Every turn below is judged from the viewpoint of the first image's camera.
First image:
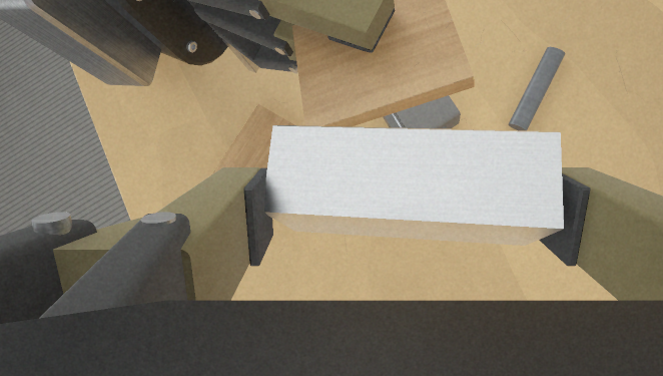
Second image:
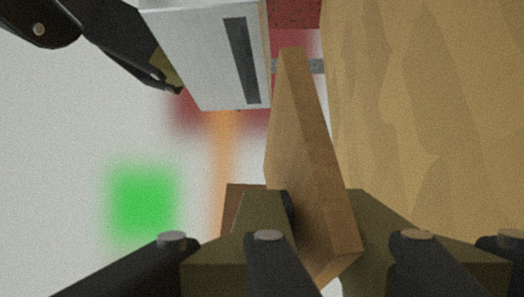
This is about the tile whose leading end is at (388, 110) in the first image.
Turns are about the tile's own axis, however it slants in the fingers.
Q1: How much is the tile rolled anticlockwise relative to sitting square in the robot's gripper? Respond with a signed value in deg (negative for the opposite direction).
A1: +2.7
